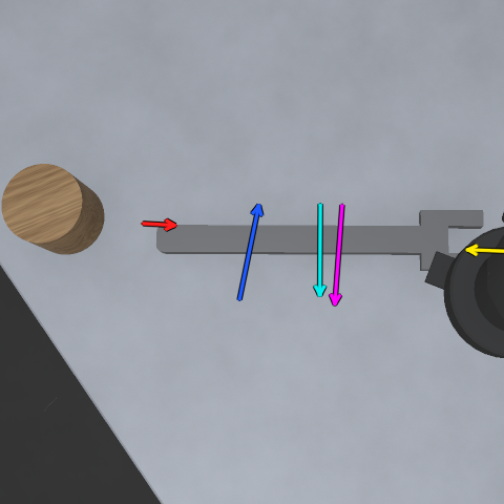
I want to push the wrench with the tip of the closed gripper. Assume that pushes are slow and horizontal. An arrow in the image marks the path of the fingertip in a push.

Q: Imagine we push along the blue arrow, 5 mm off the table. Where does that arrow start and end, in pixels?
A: From [239, 299] to [258, 205]

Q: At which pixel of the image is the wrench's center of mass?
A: [335, 240]

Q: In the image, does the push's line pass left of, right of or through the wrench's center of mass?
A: Left of it

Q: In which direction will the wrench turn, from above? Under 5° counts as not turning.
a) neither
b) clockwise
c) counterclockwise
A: b
